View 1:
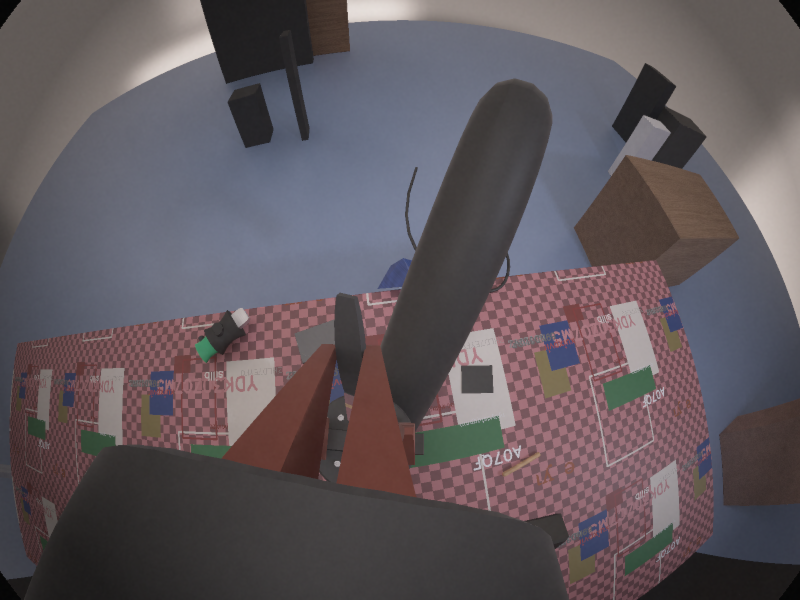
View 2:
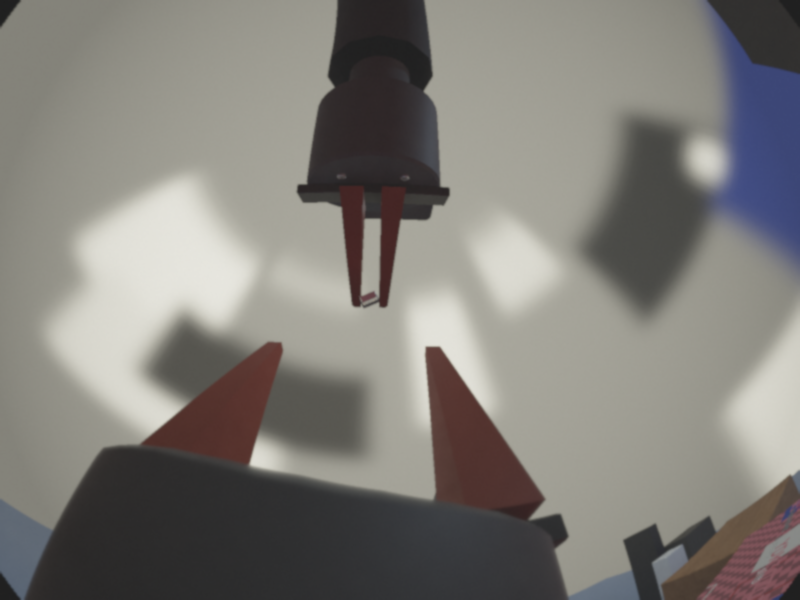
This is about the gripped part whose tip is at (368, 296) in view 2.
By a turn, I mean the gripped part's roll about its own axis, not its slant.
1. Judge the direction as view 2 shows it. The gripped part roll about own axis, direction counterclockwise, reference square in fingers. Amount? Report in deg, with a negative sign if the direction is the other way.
24
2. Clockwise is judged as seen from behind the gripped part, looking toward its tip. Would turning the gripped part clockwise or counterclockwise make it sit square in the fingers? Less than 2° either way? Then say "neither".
counterclockwise
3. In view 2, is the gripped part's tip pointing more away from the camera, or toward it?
toward
